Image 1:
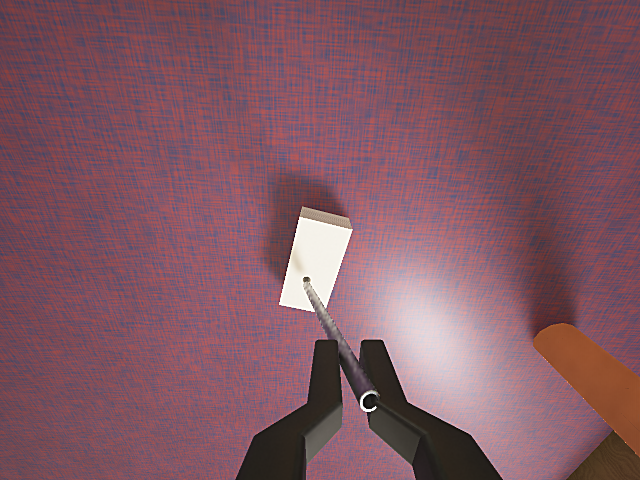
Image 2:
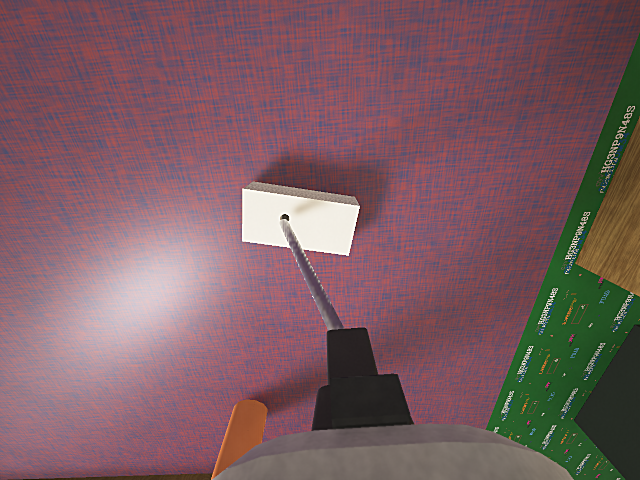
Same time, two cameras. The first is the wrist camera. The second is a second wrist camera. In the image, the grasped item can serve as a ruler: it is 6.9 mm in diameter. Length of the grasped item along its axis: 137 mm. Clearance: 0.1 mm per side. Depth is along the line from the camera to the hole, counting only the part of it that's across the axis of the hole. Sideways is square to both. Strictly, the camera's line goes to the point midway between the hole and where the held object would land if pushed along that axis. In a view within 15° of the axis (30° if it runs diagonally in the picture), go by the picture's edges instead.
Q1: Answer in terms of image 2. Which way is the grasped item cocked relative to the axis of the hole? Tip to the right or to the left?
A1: left

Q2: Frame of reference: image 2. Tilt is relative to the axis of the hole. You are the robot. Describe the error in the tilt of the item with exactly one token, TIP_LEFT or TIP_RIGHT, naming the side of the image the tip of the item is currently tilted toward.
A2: TIP_LEFT

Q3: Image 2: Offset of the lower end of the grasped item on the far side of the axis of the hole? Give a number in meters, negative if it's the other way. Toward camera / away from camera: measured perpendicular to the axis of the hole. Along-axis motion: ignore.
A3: 0.0006

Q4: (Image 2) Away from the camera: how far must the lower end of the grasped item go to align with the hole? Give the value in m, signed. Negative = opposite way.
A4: -0.0006

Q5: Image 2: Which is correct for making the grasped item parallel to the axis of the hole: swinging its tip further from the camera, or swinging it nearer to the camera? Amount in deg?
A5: 0°

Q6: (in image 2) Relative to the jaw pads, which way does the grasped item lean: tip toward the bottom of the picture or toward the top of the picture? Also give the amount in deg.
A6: 12° up
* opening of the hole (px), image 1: (306, 280)
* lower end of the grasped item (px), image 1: (306, 285)
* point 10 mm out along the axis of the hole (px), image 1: (305, 286)
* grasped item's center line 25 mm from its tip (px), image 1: (311, 293)
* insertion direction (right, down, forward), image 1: [0.00, -0.41, 0.91]
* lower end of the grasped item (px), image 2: (283, 222)
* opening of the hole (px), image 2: (285, 218)
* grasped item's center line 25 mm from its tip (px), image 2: (292, 240)
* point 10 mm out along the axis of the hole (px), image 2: (283, 222)
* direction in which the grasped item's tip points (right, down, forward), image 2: [-0.36, -0.53, 0.77]
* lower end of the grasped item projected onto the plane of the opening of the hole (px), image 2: (285, 219)
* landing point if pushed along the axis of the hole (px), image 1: (307, 279)
